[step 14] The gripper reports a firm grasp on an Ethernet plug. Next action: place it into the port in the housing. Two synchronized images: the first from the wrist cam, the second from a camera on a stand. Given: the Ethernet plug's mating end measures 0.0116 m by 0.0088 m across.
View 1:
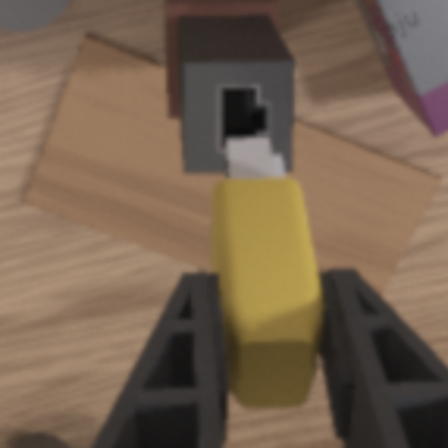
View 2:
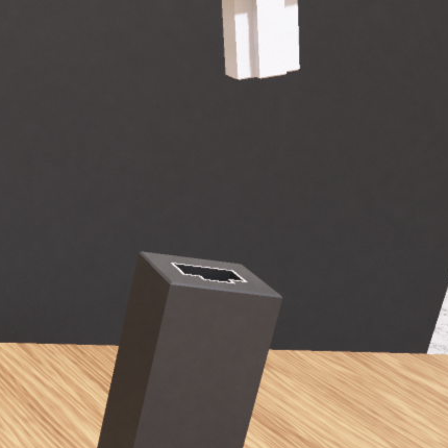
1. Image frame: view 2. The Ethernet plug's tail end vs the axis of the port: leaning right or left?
Left
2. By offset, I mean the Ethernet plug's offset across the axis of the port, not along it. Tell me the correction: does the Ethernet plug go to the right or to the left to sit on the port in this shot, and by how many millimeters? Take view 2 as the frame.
To the left, 1 millimeter
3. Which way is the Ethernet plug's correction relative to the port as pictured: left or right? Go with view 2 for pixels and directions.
Left
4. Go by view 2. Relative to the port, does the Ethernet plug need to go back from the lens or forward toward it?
Forward toward the lens, 2 mm.
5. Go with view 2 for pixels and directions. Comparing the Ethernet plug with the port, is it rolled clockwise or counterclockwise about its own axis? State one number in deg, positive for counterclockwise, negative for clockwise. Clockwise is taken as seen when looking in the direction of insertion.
0
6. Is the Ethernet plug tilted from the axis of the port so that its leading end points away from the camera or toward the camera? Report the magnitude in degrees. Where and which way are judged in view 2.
Away, 7°
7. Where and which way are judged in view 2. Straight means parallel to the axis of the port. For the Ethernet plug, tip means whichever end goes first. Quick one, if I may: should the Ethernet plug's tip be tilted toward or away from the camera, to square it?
Toward
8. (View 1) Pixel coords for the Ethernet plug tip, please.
[246, 168]
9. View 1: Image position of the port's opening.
[238, 118]
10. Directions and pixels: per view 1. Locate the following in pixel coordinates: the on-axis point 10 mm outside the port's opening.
[242, 132]
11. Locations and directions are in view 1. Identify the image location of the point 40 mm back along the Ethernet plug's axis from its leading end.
[269, 338]
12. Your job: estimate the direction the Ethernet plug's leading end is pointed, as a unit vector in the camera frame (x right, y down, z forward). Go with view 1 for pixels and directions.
[-0.02, -0.65, 0.76]
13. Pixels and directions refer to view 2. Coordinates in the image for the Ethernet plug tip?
[262, 72]
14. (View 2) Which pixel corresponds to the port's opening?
[208, 272]
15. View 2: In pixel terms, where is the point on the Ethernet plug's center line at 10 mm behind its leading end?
[259, 16]
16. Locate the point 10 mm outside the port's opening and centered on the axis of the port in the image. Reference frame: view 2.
[220, 222]
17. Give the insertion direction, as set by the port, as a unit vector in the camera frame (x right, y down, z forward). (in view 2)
[-0.17, 0.92, 0.34]
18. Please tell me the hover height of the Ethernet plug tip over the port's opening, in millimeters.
38 mm
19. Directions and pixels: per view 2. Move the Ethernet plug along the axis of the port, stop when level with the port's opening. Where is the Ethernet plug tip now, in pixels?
[214, 271]
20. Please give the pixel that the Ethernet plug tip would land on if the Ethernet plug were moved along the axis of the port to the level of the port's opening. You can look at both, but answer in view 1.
[231, 110]
